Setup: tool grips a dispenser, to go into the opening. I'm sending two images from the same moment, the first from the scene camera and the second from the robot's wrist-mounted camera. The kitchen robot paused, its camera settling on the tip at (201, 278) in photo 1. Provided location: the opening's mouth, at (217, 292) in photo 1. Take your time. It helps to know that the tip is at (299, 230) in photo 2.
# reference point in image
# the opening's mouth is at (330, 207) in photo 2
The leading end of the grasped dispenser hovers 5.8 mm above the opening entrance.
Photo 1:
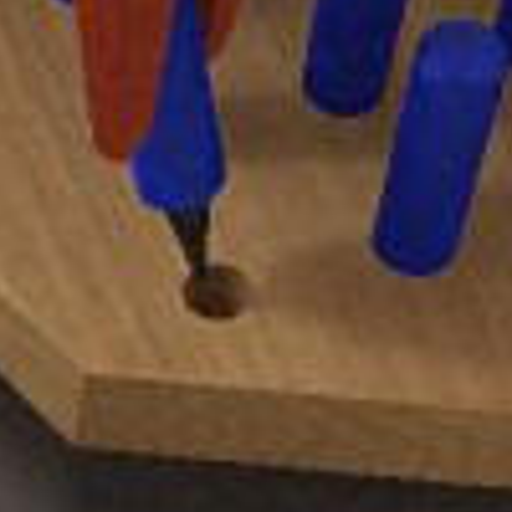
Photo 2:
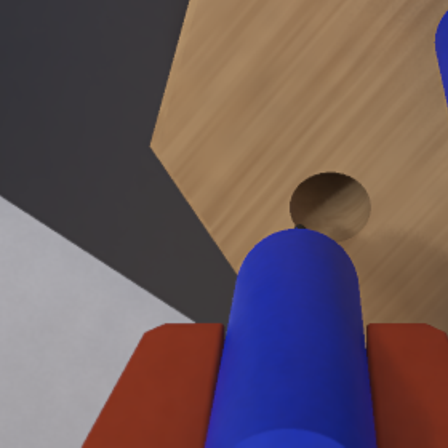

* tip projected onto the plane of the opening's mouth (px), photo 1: (196, 305)
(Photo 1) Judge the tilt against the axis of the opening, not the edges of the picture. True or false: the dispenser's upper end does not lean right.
true
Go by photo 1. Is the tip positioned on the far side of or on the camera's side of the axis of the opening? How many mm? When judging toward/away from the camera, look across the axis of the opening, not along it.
camera's side, 2.7 mm
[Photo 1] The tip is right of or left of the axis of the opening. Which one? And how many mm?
left, 2.4 mm
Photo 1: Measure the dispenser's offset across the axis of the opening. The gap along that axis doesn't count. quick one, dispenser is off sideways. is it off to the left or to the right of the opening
to the left
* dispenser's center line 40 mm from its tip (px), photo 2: (292, 408)
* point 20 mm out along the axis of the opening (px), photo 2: (331, 329)
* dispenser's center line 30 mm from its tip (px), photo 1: (166, 104)
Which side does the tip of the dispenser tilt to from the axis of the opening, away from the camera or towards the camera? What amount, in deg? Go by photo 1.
towards, 8.0°
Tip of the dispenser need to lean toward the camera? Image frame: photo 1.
No
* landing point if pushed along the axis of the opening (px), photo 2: (300, 199)
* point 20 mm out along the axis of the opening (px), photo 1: (234, 197)
